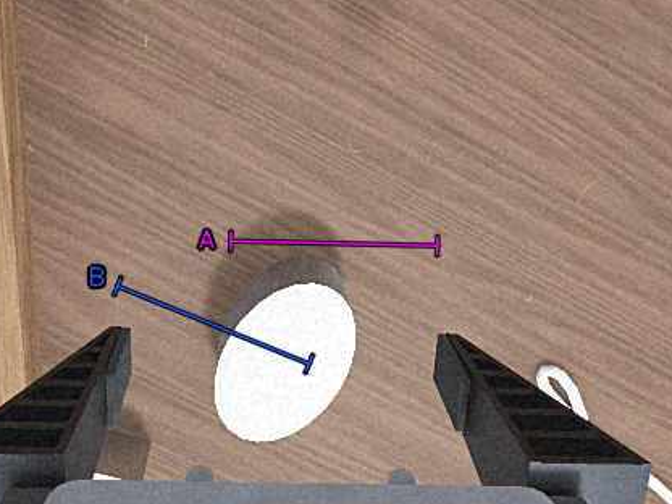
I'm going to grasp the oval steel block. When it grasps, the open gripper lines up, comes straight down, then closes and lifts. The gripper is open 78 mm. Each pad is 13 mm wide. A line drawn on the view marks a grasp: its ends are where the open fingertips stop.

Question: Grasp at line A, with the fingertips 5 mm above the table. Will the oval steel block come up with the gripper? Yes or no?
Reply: No
